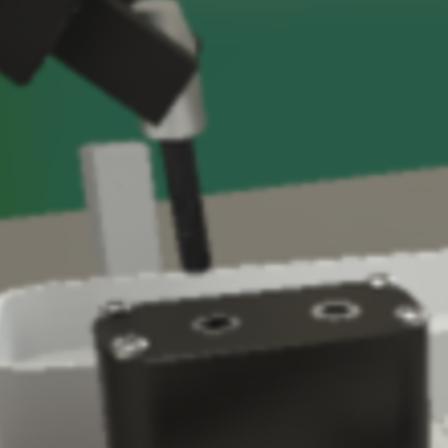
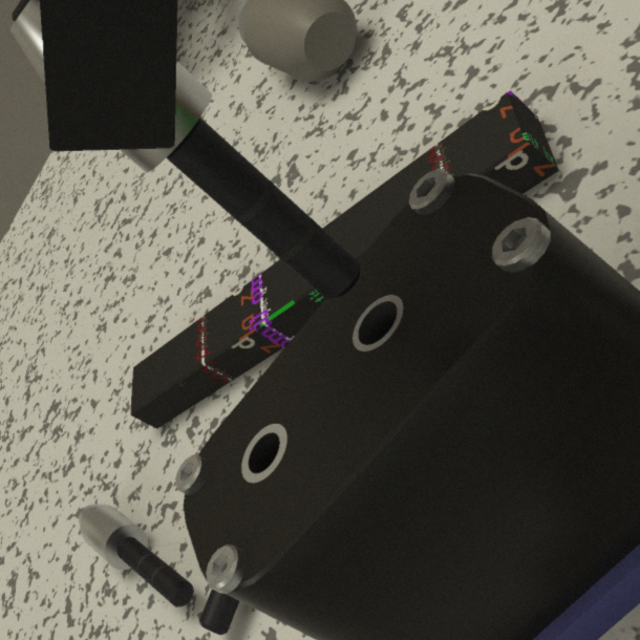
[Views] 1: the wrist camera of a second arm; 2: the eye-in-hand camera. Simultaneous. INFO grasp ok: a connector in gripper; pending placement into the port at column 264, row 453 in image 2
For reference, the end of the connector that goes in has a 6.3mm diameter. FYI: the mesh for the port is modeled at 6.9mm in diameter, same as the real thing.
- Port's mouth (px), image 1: x=336, y=310
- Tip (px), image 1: x=197, y=270
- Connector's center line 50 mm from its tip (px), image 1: x=156, y=20
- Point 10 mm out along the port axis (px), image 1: x=334, y=264
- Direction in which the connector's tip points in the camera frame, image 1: [0.03, 0.82, 0.57]
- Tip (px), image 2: x=346, y=284
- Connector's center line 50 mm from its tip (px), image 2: x=50, y=19
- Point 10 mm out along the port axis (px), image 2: x=213, y=422
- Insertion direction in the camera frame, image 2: [0.81, 0.47, 0.35]
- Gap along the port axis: 10.2 mm
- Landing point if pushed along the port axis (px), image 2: x=400, y=322
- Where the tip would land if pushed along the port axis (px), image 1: x=201, y=318
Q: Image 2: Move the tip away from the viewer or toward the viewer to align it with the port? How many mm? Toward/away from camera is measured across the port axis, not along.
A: Away, 9.6 mm
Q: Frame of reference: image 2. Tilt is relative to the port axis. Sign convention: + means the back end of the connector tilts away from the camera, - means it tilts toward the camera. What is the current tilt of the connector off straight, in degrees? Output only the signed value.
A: +6
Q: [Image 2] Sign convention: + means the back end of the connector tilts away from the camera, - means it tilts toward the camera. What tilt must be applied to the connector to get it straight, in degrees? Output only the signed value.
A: -6
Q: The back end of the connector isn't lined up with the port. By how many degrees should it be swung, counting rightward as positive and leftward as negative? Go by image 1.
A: +4°
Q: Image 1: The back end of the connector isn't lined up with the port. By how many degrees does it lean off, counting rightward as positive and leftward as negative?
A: -4°
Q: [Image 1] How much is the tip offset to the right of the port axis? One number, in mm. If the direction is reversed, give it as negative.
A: -27.7
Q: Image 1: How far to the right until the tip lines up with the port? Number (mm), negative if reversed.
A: 27.7
